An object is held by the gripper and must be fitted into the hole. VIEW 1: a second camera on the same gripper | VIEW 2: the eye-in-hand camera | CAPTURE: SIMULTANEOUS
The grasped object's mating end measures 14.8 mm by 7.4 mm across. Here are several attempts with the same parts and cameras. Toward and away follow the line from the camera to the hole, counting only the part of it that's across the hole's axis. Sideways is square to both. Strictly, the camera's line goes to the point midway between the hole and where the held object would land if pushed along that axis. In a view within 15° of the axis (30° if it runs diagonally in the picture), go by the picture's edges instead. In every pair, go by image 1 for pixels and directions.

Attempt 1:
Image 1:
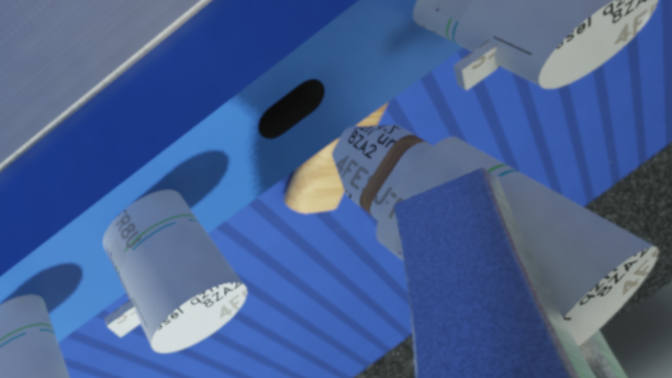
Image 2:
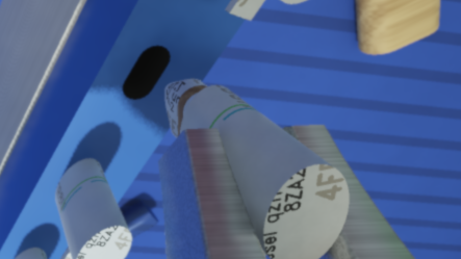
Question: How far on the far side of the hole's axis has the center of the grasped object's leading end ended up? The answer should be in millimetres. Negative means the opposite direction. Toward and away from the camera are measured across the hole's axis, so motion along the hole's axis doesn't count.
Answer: 0.6
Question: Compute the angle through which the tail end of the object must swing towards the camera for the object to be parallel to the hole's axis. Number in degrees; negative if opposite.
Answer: 1
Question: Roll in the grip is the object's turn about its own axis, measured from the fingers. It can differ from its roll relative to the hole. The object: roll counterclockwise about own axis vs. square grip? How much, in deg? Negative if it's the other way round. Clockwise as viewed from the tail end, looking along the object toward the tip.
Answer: 13
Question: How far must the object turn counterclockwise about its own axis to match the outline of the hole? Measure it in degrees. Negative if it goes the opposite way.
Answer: -33
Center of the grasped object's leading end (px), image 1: [343, 142]
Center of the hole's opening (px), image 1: [291, 109]

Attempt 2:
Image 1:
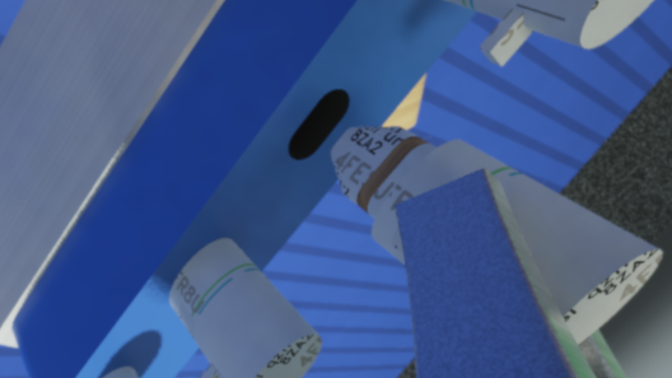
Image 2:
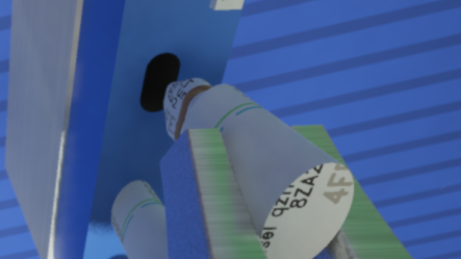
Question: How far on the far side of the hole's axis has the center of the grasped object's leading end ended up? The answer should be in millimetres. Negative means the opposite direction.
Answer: 0.0
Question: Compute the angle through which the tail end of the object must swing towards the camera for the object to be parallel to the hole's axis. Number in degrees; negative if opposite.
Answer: 0
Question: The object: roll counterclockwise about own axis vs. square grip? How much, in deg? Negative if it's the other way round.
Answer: 0
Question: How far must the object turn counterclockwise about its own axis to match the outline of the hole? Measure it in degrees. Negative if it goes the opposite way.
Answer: 0
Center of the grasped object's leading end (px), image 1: [343, 142]
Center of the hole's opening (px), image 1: [318, 125]

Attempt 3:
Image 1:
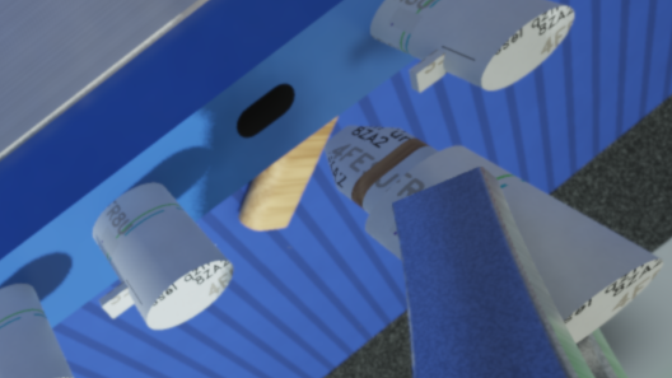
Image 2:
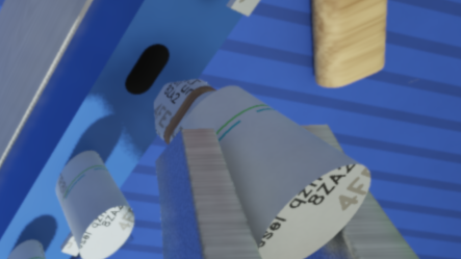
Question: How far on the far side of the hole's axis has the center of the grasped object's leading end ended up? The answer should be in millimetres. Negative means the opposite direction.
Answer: -6.9
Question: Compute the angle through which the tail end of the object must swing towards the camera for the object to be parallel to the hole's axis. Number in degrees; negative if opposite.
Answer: 3
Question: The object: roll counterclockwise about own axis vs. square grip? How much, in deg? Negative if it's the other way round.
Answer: -22
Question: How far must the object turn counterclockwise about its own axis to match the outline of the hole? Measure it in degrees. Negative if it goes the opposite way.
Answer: -2
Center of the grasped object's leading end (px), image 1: [338, 139]
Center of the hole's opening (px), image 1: [265, 111]

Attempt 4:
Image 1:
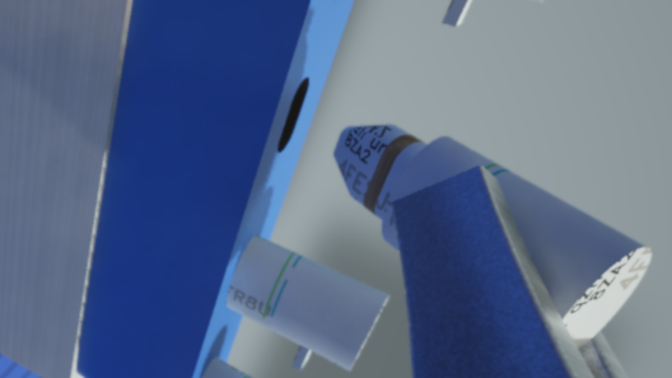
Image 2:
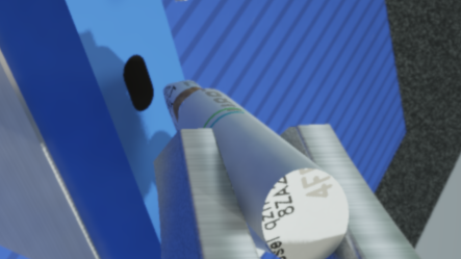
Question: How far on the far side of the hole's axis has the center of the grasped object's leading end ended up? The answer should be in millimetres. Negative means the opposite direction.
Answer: -2.4
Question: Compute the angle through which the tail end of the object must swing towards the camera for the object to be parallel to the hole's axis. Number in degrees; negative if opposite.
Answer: -31
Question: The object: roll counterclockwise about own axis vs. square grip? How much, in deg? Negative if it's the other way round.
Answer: 29
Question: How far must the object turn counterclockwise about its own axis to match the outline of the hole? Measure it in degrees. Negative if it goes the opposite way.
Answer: -2
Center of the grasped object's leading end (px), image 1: [343, 142]
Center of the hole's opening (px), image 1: [293, 116]

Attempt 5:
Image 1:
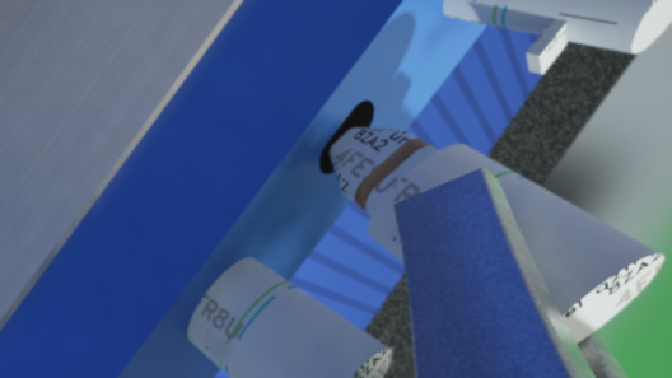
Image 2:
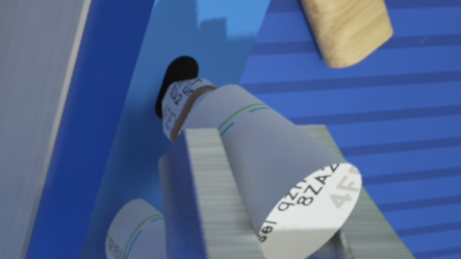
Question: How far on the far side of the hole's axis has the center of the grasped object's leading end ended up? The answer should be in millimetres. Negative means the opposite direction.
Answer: -1.6
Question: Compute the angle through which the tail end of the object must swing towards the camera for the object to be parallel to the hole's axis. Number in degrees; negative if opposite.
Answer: -8
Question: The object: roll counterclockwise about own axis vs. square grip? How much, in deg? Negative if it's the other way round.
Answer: -13
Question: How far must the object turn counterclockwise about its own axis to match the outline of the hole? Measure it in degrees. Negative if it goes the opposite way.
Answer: 2
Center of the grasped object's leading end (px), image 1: [343, 142]
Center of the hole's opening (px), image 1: [347, 138]
